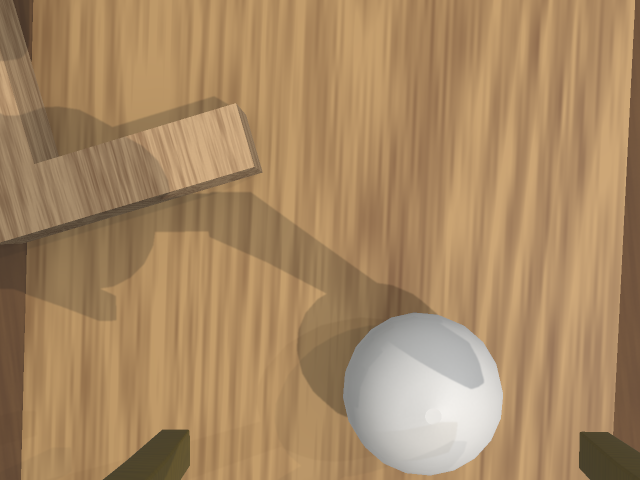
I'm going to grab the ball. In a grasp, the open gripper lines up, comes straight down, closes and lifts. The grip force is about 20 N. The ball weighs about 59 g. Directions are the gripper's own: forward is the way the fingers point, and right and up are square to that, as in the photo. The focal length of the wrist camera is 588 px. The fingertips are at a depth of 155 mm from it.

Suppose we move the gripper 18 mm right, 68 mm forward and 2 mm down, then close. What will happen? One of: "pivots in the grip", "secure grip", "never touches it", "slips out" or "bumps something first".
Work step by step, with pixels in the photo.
Open fingertips: (282, 385) and (554, 386)
Their height above the table: 23 mm
Way in: clear.
The fingers overlap it by 34 mm from their tips.
Width at the pads: 57 mm
Once gripped, the pads press on it head-on.
Weight: about 59 g
Center of mass: (421, 391), 2 mm horizontally from the middle of where it's gripped
The pads can hold that.
Answer: secure grip
